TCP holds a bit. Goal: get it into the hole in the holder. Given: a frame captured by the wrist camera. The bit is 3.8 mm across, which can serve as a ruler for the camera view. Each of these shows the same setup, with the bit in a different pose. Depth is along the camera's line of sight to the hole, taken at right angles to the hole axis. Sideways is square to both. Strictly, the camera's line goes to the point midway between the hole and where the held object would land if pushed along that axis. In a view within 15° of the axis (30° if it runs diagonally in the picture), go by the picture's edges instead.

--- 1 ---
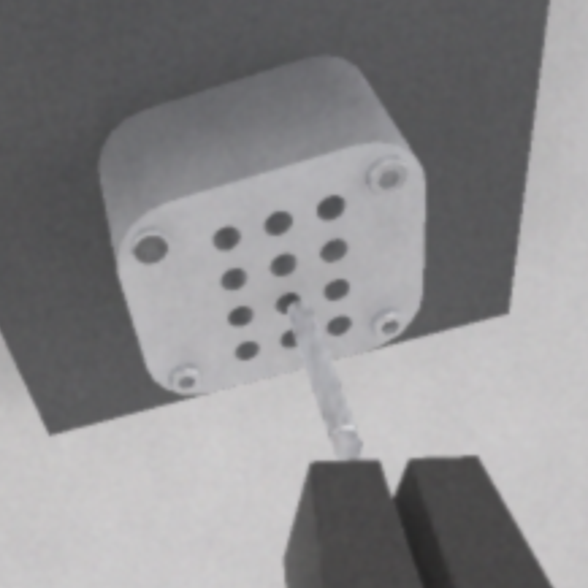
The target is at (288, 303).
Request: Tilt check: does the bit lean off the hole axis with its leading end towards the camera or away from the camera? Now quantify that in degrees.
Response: 2 degrees away

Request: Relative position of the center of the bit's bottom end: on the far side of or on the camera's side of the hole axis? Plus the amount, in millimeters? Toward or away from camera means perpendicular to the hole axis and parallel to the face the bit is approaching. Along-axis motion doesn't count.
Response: 1.3 mm to the camera's side

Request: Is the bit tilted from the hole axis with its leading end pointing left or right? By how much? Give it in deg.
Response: 1 degree right

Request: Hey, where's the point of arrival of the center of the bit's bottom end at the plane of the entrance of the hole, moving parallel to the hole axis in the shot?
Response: (293, 294)

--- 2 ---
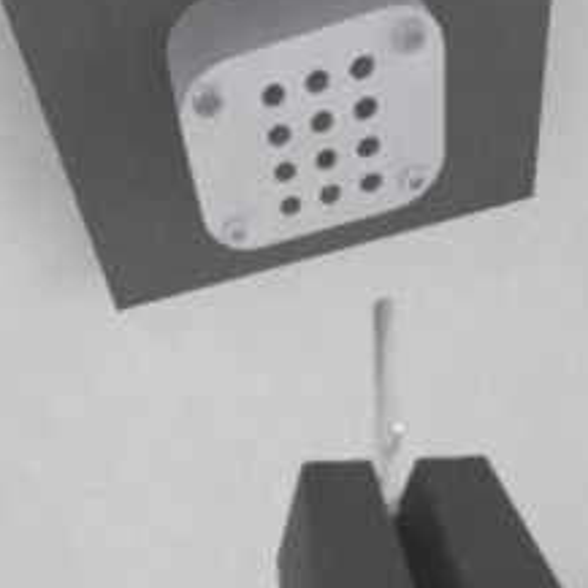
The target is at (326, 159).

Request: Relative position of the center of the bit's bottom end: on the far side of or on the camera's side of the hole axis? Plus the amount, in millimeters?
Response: 1.0 mm to the camera's side

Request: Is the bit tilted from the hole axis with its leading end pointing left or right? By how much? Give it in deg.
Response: 12 degrees right

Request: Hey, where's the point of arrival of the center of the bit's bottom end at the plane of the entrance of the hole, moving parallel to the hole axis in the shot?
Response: (326, 154)

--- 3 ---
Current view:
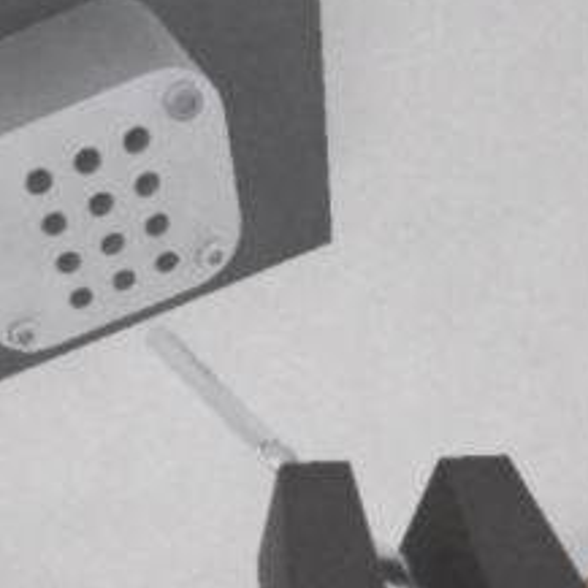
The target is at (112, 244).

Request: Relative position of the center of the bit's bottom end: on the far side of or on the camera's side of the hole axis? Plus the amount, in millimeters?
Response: 4.5 mm to the far side

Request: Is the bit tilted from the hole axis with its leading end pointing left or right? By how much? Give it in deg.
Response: 14 degrees left

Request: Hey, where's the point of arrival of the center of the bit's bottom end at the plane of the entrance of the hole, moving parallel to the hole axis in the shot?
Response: (119, 266)

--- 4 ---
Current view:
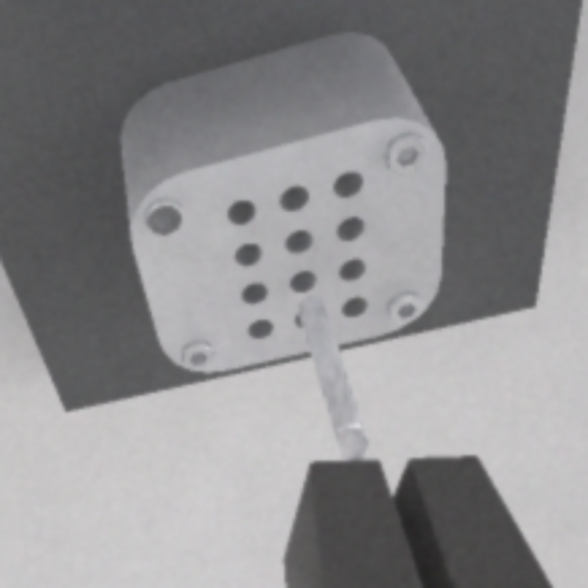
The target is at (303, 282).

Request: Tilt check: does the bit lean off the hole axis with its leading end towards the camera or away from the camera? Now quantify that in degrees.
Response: 0 degrees

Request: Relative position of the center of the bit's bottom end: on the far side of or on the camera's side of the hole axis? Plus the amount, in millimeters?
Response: 0.0 mm

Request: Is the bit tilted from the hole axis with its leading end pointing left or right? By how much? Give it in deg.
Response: 0 degrees

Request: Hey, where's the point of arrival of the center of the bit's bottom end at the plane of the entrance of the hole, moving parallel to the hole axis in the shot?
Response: (303, 282)

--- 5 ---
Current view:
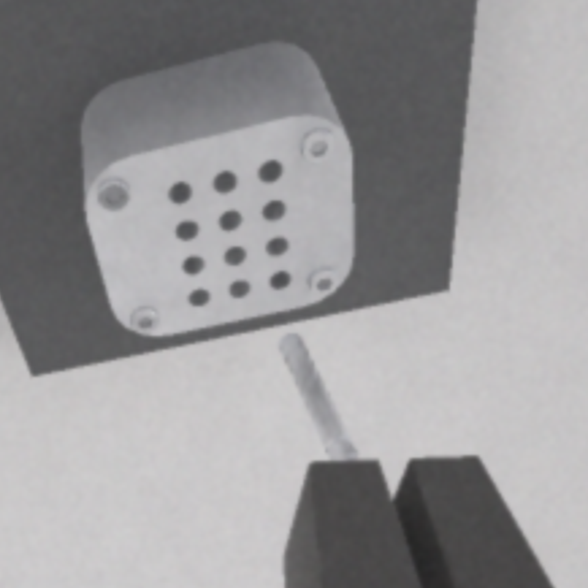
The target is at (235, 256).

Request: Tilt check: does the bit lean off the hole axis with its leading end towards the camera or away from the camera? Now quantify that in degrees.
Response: 9 degrees away

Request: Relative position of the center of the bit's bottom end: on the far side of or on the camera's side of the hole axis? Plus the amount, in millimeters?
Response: 1.5 mm to the camera's side

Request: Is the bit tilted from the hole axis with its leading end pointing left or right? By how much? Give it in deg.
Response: 5 degrees left

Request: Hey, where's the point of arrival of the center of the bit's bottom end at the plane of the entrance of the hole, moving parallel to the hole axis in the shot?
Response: (261, 240)

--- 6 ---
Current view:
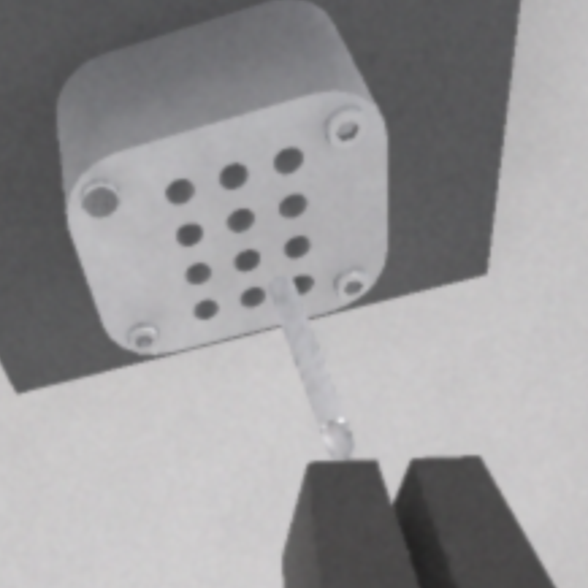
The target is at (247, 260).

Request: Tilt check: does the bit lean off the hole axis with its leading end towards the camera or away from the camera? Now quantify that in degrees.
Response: 5 degrees towards

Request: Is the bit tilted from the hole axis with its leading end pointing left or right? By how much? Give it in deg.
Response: 2 degrees left

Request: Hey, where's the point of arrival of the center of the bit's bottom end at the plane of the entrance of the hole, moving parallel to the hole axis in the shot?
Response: (271, 258)

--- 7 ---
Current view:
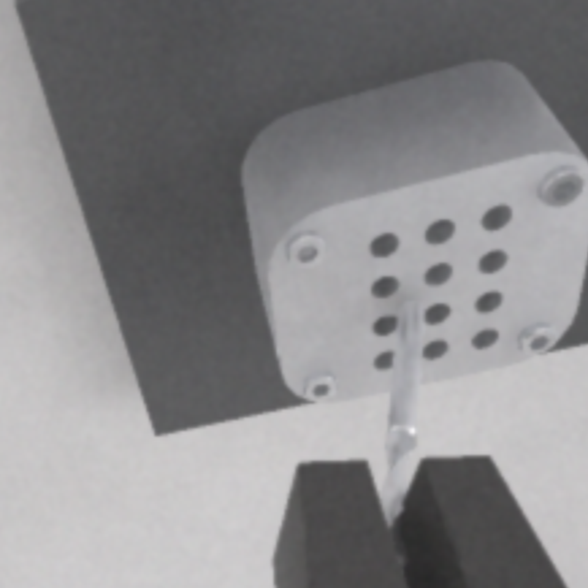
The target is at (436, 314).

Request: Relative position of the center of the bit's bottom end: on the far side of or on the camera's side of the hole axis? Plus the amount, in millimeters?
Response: 3.6 mm to the camera's side

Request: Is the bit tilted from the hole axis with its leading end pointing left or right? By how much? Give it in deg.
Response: 15 degrees right

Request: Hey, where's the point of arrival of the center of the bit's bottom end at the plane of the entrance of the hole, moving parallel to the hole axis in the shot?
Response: (410, 306)
